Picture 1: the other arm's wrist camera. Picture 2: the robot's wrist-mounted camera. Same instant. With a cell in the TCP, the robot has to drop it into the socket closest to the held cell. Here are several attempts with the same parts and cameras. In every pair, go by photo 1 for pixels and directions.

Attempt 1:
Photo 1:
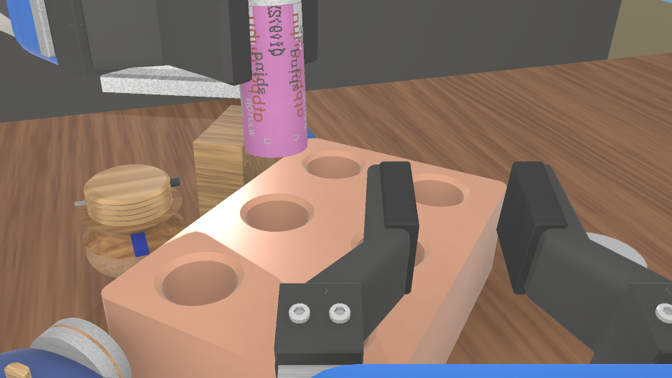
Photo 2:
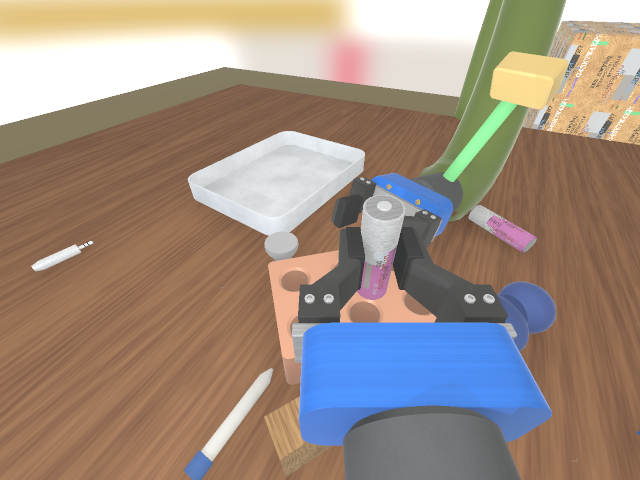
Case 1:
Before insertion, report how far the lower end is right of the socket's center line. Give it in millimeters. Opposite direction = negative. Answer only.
0
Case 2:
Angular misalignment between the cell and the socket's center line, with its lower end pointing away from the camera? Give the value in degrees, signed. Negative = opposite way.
-5
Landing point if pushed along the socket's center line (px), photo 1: (278, 215)

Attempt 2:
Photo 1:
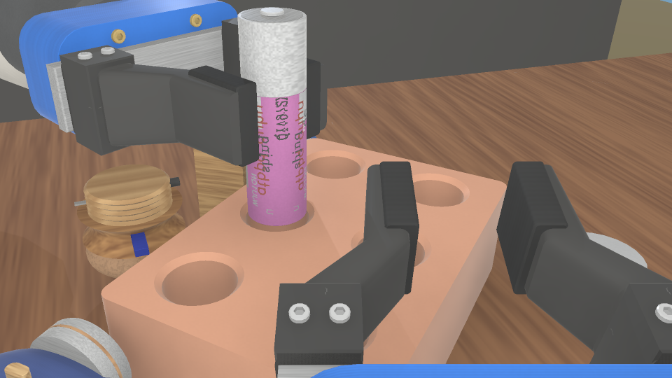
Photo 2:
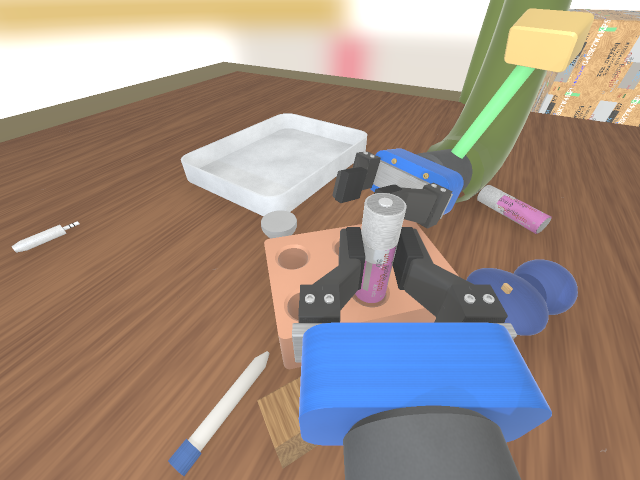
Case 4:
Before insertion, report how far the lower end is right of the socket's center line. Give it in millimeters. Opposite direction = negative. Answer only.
0
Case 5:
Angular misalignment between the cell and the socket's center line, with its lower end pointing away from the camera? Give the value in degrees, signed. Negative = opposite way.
0
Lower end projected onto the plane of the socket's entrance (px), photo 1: (277, 211)

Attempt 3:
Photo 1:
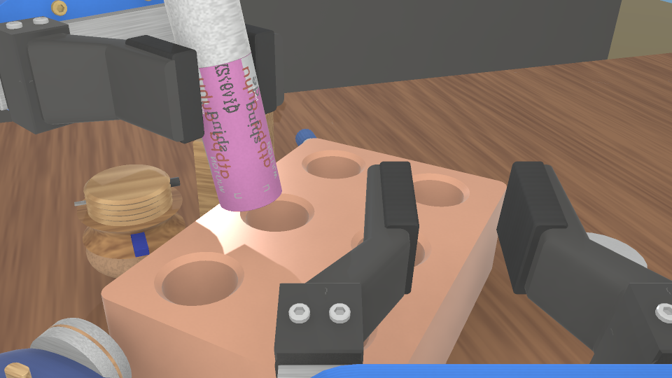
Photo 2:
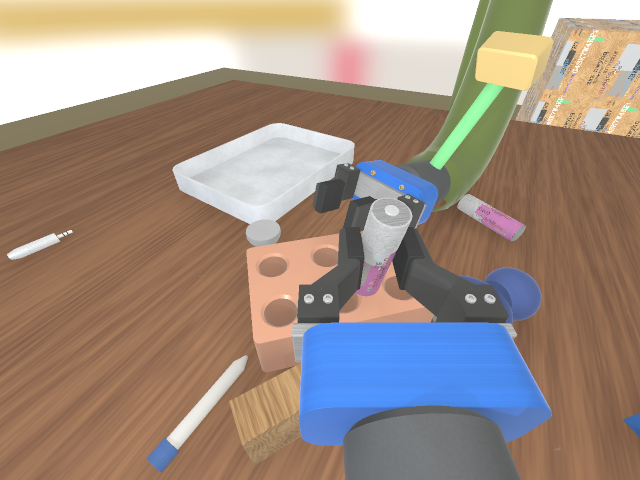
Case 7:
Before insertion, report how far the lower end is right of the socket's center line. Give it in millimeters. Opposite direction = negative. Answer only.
-9
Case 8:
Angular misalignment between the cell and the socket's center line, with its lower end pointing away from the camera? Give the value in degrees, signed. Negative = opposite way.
-5
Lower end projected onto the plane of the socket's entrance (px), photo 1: (252, 229)

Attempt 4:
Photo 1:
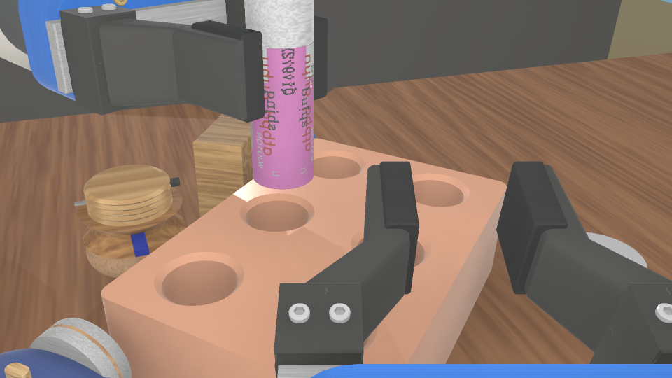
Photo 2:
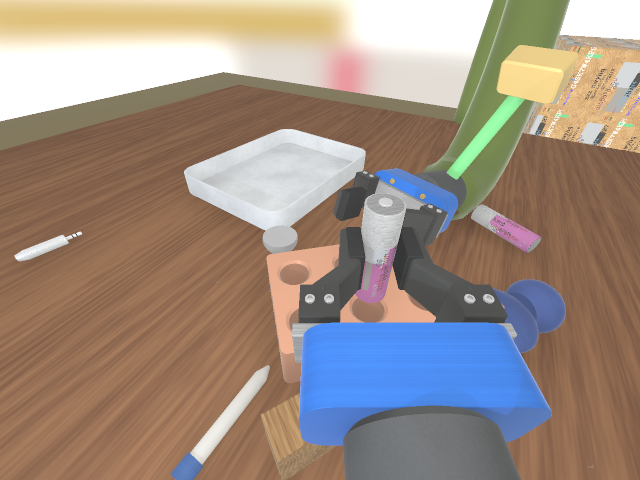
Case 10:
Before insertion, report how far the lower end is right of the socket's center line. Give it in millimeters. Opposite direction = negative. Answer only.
+2
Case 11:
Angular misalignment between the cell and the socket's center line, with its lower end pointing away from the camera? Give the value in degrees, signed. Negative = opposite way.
-2
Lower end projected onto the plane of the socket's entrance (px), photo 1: (284, 213)

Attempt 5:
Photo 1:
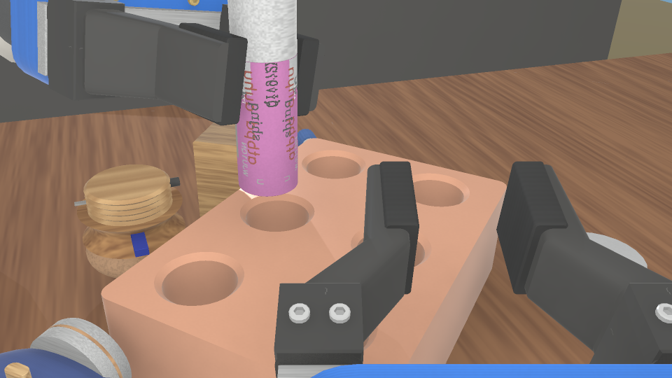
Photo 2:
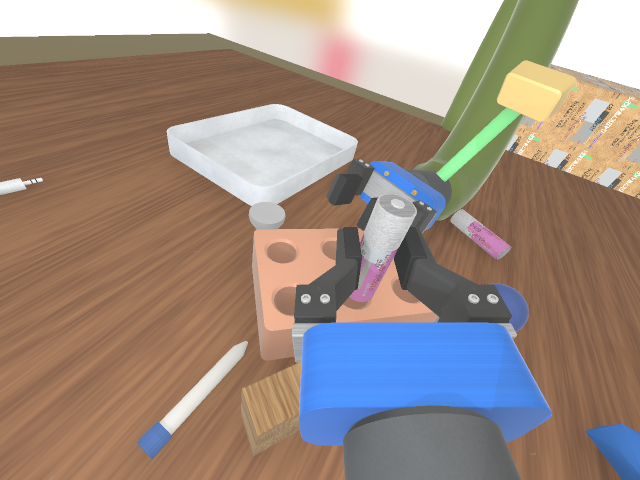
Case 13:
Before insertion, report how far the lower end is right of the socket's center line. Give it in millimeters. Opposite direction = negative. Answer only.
-3
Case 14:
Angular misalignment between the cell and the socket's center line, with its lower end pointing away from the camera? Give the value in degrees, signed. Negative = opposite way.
0
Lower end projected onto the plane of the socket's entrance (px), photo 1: (269, 207)
